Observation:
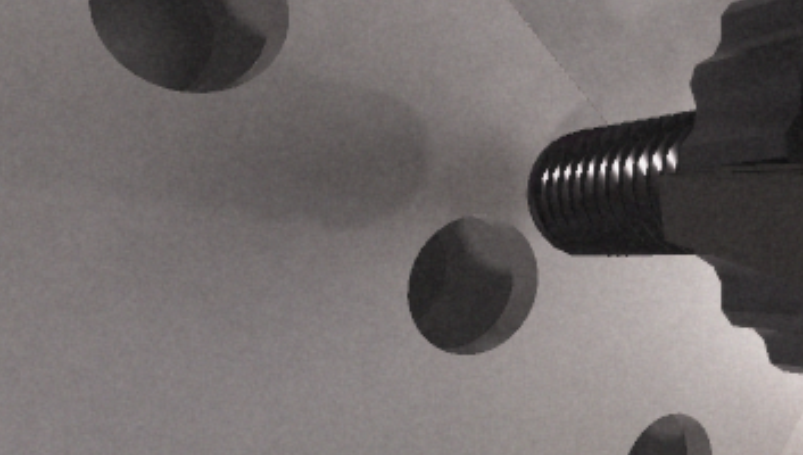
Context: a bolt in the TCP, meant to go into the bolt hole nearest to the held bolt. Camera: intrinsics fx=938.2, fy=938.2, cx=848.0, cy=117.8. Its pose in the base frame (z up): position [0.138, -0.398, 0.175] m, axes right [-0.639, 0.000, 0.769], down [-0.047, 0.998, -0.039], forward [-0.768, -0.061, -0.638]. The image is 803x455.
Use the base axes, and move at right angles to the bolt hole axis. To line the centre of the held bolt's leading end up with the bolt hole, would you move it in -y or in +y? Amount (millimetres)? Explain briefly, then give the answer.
Move down in the image ≈ 15.4 mm, along [0.12, 0.99, 0.00]
Move away from the camera ≈ -9.0 mm, along [-0.99, 0.12, 0.00]
y: 15.4 × 0.99 + -9.0 × 0.12 = 14.2 mm
Answer: +y, 14.2 mm
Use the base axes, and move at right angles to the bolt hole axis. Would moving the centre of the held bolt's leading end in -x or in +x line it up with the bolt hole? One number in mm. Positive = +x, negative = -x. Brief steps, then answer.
Move down in the image ≈ 15.4 mm, along [0.12, 0.99, 0.00]
Move away from the camera ≈ -9.0 mm, along [-0.99, 0.12, 0.00]
x: 15.4 × 0.12 + -9.0 × -0.99 = 10.8 mm
Answer: +10.8
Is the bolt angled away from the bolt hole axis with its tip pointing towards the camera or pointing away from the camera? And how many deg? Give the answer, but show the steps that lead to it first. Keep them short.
If it were straight, the bolt would be seen about 35° from end-on
It's seen about 30° from end-on
Its back end leans 35 - 30 = 5° towards the camera, so its tip points away from the camera
Answer: away, 5 degrees
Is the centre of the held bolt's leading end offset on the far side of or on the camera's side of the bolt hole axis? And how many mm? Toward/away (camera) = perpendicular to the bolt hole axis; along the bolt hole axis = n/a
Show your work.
Tip at [582, 192], bolt hole at [476, 284]
Gap along the axis ≈ 12.0 mm
Pushed straight in, it lands at [540, 192]
Its miss has a component of 51.1 px away from the camera
Scale that way ≈ 5.68 px/mm
Offset = 51.1 / 5.68 = 9.0 mm
Answer: far side, 9.0 mm
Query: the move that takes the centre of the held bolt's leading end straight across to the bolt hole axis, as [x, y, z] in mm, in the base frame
[10.8, 14.2, 0.0]
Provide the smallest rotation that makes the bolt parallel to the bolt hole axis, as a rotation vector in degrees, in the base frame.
[-3, -4, 0]
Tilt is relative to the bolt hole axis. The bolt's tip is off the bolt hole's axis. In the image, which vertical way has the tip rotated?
Down
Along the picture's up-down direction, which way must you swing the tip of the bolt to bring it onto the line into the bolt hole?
Upward
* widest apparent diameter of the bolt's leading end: 115 px
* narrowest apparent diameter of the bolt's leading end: 103 px
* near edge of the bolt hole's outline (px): [408, 282]
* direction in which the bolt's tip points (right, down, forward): [-0.72, 0.10, 0.69]
